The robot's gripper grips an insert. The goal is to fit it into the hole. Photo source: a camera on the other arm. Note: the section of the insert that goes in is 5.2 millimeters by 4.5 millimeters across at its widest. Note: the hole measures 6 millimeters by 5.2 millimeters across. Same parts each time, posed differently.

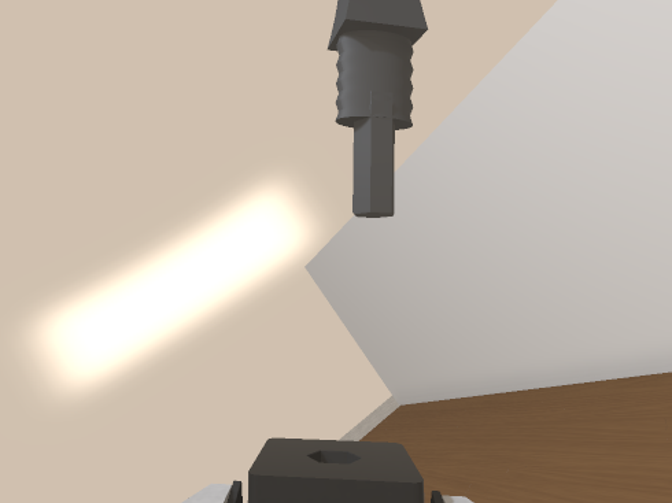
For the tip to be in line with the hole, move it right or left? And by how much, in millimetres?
5 mm left
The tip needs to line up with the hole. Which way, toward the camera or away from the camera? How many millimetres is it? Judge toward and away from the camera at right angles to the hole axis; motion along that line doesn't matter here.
0 mm
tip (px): [373, 215]
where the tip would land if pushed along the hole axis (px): [378, 459]

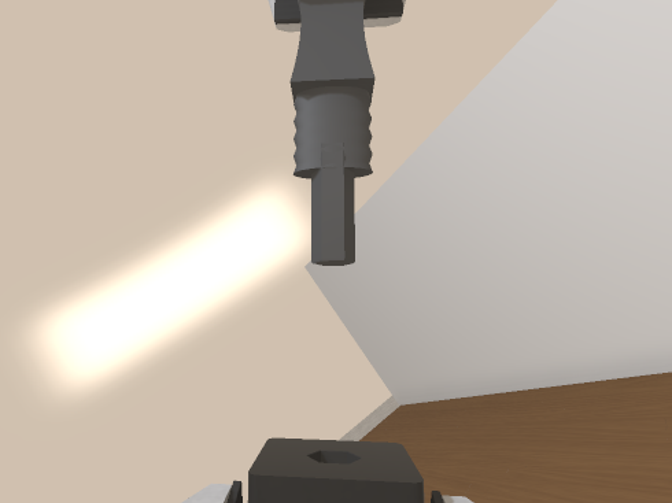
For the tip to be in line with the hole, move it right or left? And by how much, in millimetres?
0 mm
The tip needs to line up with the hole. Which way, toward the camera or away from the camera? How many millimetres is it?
0 mm
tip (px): [333, 263]
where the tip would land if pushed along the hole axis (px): [334, 456]

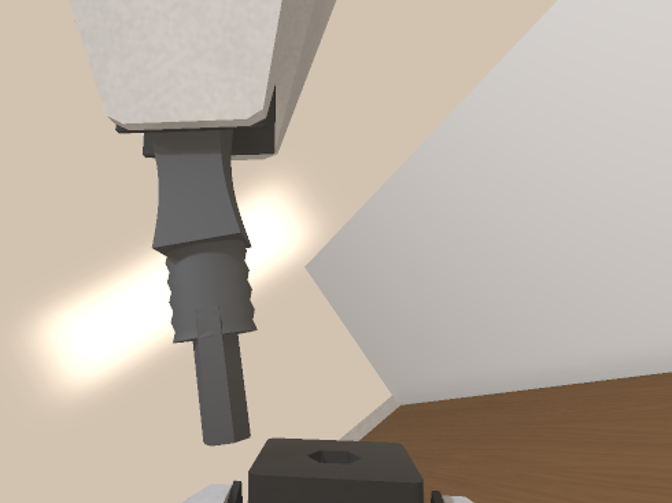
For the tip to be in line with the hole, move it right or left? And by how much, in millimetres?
12 mm right
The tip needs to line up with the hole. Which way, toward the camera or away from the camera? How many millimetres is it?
3 mm away
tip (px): [227, 441]
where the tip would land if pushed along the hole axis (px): [226, 461]

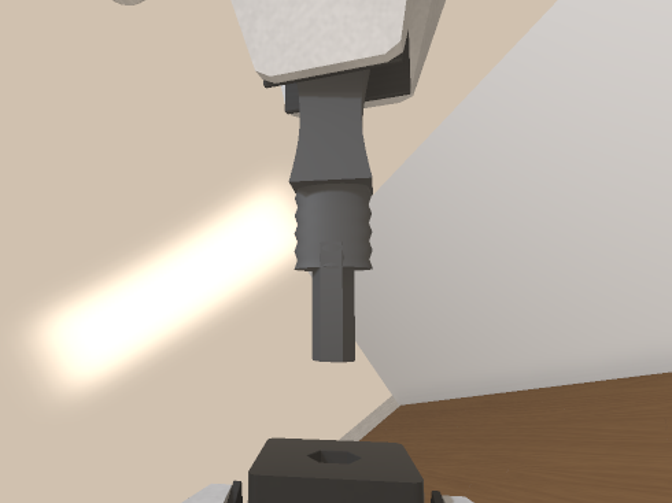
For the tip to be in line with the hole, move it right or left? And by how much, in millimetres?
0 mm
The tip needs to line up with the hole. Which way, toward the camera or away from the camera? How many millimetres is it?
2 mm toward
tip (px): [333, 361]
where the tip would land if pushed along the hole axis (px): [333, 451]

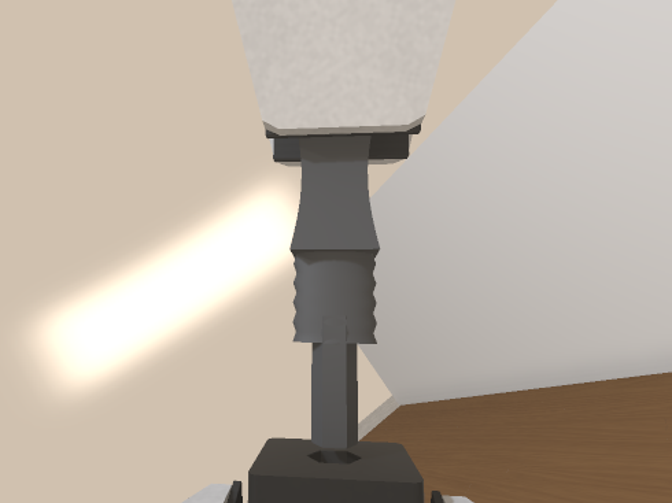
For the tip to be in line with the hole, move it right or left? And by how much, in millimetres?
0 mm
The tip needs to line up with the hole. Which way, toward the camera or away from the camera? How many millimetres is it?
0 mm
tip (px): [334, 443]
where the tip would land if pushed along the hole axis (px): [334, 456]

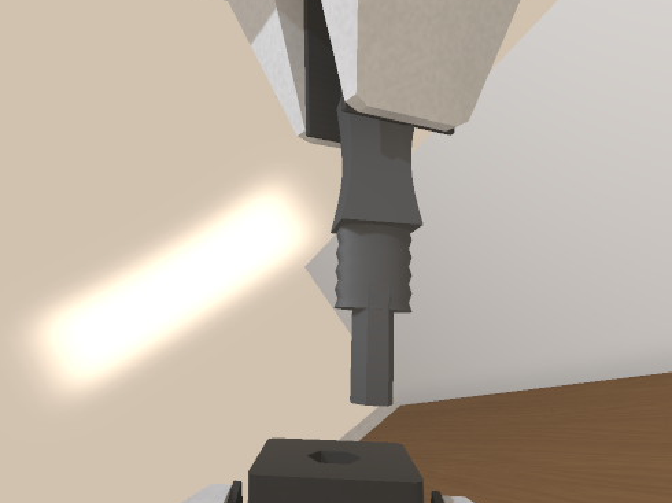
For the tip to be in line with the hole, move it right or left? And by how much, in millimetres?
4 mm left
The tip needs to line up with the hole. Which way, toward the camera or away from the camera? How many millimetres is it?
3 mm toward
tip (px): [371, 404]
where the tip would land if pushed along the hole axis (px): [372, 451]
